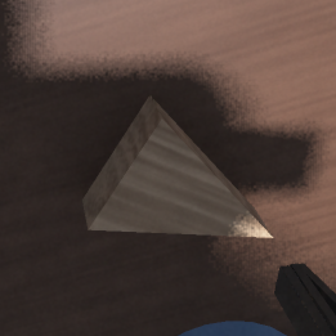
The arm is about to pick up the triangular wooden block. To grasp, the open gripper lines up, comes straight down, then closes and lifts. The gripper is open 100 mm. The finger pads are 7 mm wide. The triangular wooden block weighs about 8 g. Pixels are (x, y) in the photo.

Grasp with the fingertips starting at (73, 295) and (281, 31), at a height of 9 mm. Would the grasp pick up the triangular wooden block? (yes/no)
yes
